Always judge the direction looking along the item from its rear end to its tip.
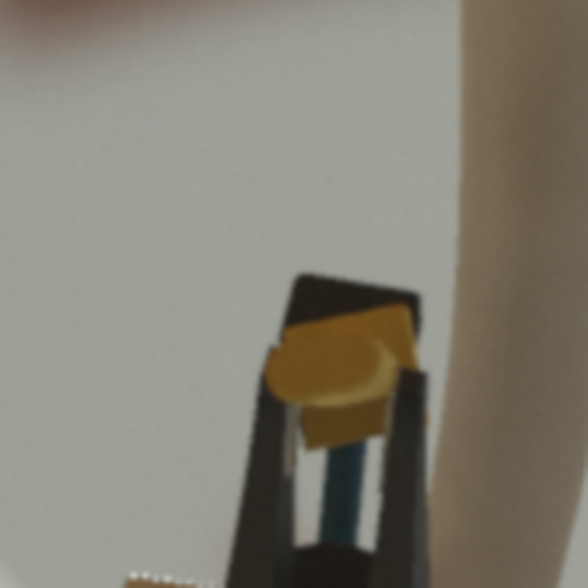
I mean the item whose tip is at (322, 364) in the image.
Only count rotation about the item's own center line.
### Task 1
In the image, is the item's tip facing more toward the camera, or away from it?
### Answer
Toward

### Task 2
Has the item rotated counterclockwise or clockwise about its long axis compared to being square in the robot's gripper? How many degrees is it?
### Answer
22 degrees clockwise
